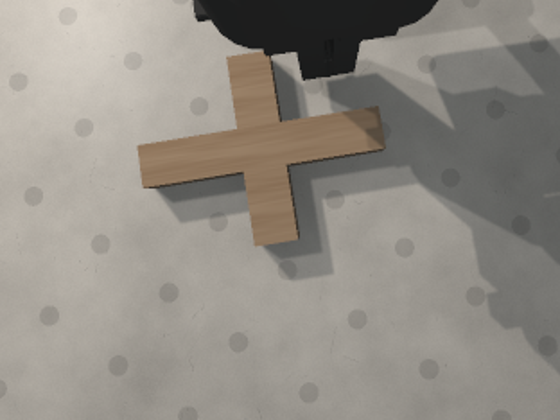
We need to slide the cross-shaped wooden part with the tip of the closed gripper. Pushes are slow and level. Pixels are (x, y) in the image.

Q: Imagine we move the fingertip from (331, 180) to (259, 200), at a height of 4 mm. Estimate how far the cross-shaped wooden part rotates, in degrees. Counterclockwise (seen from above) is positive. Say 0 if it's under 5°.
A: -23

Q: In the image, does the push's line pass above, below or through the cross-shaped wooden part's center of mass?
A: Below it

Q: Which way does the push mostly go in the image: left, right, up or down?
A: left
